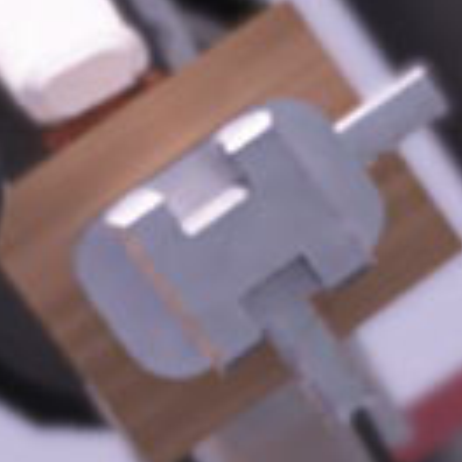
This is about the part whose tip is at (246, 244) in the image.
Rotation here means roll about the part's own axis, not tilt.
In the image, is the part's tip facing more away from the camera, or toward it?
Toward
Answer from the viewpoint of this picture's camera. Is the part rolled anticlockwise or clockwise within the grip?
Anticlockwise
